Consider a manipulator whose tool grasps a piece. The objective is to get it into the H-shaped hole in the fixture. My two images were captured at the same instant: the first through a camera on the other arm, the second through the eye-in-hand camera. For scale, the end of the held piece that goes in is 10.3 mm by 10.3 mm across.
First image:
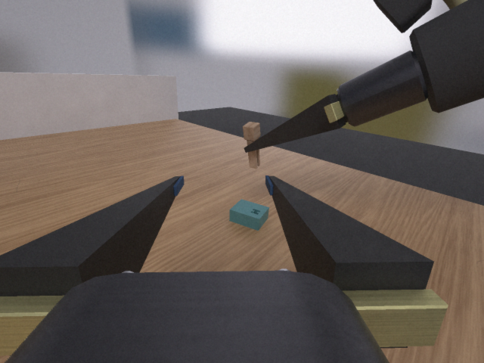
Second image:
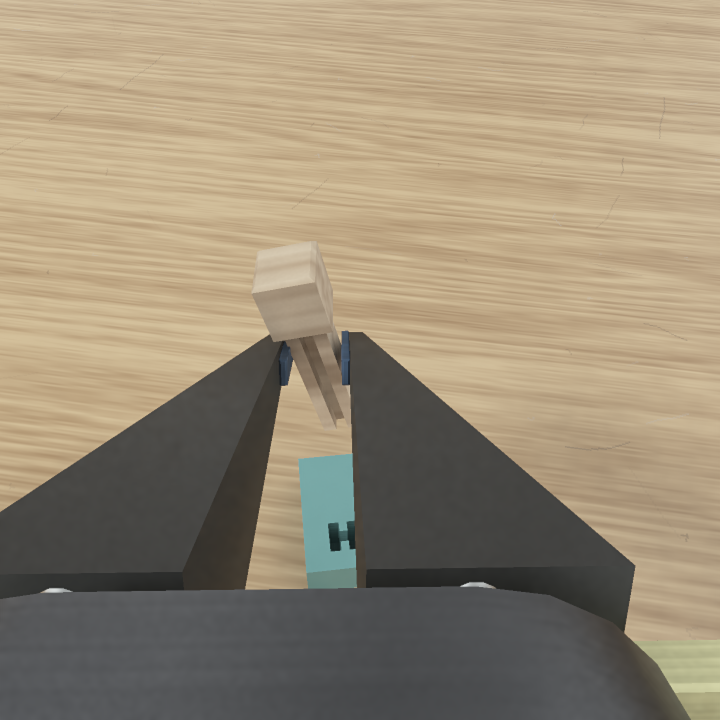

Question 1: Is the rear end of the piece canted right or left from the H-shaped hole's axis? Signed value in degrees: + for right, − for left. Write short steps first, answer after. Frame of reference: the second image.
Tip at x=342, y=413
50 mm back along its center line: x=292, y=286
If it were straight, that would be at x=342, y=288
The difference has a component of 49.9 px left
At about 4.35 px/mm, that's 49.9 / 4.35 = 11.5 mm
Its rear end leans asin(11.5 / 50) = 13° that way, so its tip points right
So: -13
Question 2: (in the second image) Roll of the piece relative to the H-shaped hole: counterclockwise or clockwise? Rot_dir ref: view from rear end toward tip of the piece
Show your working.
Across its tip, its midline runs from x=324, y=416 to x=359, y=411
Matched to the H-shaped hole, that would run from x=325, y=417 to x=359, y=409
So it's rolled about 6° clockwise
So: clockwise
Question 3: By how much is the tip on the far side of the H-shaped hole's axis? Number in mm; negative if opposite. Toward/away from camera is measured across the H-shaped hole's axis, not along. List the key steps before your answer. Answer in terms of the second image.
The second image: tip at x=342, y=413, H-shaped hole at x=344, y=535
The first image: tip at x=254, y=166, H-shaped hole at x=255, y=211
Let g be the gap along the axis, d the offset away from the second image's camera, and s the offset to the right in the second image
s ≈ -0.6 mm
In the second image it looks 33.8 mm out along the axis: 0.41 g + 0.91 d = 33.8
In the first image it looks 58.1 mm out along the axis: 0.85 g + 0.24 d + 0.47 s = 58.1
Solving: g = 66.7 mm, d = 7.1 mm
So: +7.1
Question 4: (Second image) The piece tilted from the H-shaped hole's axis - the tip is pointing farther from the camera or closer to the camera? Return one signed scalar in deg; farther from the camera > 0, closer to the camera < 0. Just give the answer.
-2
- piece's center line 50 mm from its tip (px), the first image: x=251, y=129
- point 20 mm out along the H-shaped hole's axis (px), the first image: x=256, y=199
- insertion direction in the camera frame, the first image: [-0.05, 0.90, 0.44]
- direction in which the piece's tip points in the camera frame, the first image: [0.11, 0.81, 0.58]
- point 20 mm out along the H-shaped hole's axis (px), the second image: x=344, y=510
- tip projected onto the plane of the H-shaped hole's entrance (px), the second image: x=342, y=518
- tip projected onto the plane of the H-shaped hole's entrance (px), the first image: x=251, y=210
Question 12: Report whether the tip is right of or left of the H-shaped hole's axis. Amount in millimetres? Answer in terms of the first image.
left, 6.4 mm
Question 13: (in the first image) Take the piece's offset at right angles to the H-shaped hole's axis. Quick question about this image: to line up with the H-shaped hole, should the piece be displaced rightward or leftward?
It should be displaced rightward.
